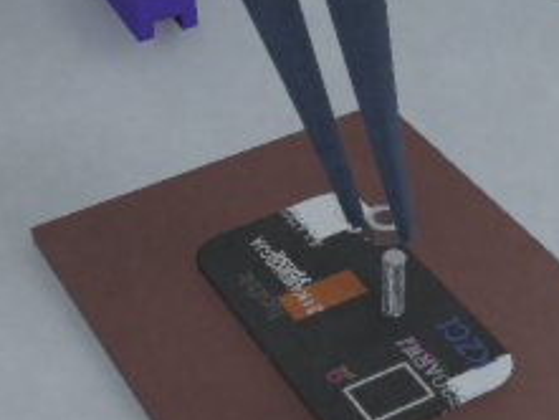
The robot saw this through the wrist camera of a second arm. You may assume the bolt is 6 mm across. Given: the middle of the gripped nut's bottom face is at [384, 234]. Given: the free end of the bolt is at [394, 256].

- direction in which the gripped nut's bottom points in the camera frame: [-0.01, 0.70, 0.71]
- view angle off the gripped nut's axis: 52.3°
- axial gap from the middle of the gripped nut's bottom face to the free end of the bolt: 0.0116 m
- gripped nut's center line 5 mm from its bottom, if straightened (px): [384, 218]
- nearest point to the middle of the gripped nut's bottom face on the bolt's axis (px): [394, 221]
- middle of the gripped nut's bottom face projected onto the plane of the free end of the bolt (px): [383, 269]
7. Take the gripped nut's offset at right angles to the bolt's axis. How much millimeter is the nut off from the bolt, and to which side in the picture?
2.6 mm to the left
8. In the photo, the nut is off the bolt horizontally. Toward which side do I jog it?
The right side
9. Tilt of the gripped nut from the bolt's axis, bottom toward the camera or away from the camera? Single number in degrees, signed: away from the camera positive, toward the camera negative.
-1.9
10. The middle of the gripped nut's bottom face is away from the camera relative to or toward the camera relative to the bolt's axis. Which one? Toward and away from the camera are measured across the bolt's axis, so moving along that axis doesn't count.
toward
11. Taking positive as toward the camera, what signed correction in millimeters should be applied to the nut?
-5.2 mm
